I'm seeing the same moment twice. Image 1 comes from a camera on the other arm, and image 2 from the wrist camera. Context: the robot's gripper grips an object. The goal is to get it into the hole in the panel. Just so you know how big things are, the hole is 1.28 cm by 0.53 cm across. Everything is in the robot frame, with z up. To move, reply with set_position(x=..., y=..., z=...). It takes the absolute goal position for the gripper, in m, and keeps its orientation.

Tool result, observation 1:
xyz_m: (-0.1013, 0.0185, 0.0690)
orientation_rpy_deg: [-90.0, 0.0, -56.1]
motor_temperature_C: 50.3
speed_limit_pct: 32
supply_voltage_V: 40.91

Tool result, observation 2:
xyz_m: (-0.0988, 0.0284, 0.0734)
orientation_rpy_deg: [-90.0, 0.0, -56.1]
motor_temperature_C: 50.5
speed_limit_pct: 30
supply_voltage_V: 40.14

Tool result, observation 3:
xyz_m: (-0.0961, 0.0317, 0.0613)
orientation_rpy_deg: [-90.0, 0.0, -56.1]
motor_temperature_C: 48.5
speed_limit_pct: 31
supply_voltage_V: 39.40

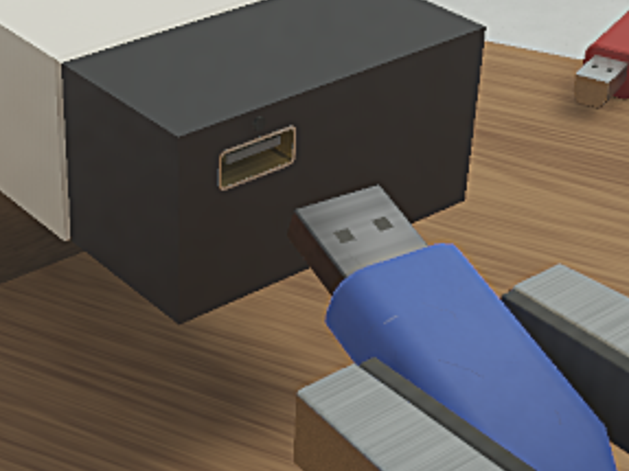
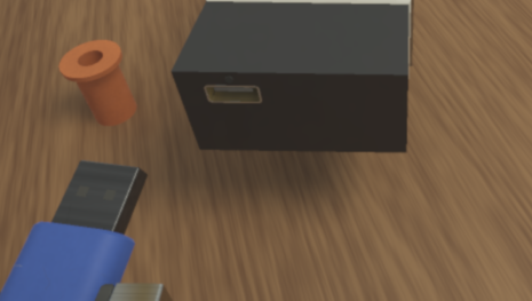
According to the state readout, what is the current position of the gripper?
(-0.0961, 0.0317, 0.0613)

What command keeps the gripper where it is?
set_position(x=-0.0961, y=0.0317, z=0.0613)

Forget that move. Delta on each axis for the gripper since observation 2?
(0.0027, 0.0033, -0.0121)

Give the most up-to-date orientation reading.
[-90.0, 0.0, -56.1]
